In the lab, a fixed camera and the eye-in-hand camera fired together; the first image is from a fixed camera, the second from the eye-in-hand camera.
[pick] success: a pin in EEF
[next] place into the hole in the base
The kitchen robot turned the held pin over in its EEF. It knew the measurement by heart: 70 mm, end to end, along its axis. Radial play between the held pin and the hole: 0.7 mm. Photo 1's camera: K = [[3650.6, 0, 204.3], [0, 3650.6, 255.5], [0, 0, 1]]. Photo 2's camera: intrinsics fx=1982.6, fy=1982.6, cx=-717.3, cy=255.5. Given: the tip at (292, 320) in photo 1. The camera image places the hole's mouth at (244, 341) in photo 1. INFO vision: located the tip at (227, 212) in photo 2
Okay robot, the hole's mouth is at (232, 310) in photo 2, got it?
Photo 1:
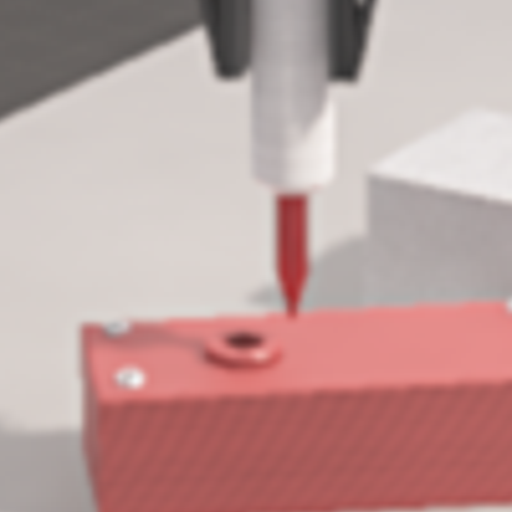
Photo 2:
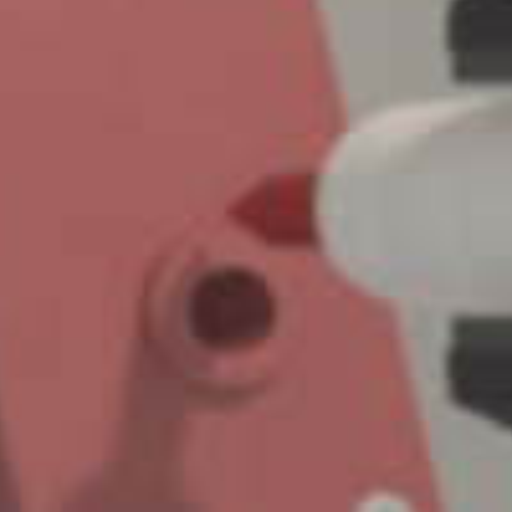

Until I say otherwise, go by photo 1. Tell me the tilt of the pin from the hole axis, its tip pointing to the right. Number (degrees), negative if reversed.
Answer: 0

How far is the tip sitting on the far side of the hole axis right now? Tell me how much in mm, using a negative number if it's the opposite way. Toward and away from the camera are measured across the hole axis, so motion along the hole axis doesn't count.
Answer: +1.1

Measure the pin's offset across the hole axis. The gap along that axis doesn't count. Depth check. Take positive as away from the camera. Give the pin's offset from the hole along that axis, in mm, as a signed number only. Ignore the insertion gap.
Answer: +1.1

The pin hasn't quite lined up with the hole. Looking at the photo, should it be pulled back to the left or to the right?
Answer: It should be pulled back to the left.

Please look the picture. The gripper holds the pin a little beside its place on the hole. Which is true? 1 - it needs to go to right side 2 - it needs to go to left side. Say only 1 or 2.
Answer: 2
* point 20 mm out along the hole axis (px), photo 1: (243, 223)
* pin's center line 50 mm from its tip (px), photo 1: (291, 18)
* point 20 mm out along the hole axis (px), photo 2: (375, 319)
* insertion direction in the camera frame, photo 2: [0.00, 0.00, 1.00]
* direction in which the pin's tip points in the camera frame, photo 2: [-0.01, 0.00, 1.00]
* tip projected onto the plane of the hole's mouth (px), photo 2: (207, 213)
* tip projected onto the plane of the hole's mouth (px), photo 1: (292, 339)
